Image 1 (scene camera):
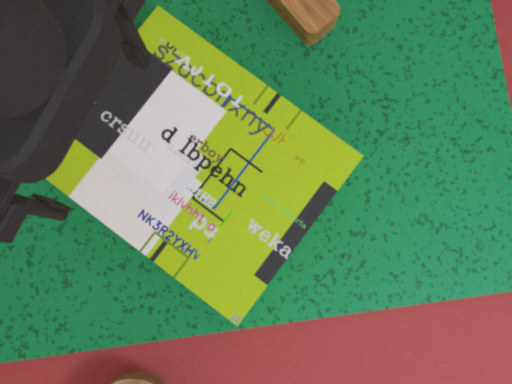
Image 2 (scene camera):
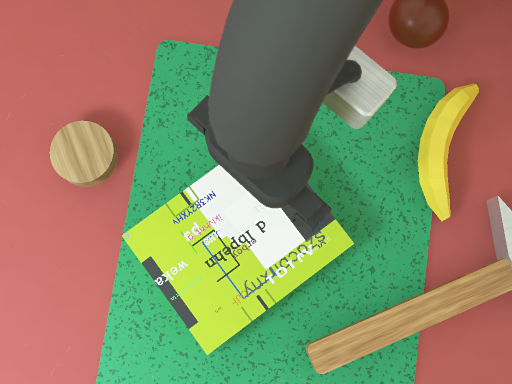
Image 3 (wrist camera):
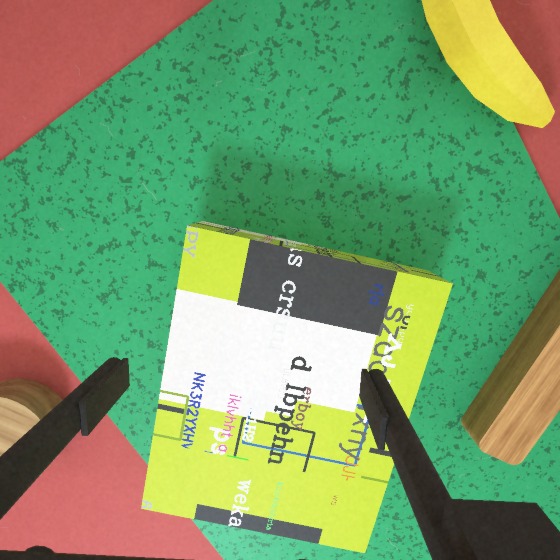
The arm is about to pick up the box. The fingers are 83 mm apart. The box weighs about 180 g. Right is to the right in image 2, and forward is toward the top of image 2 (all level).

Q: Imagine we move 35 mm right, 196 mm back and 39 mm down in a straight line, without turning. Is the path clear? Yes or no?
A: Yes
